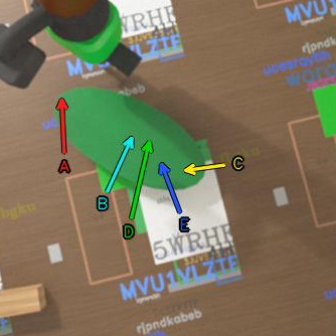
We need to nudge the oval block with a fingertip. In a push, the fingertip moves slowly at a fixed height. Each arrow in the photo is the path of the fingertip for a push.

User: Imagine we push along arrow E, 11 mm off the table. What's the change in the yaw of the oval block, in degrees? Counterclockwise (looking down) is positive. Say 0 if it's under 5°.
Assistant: 13
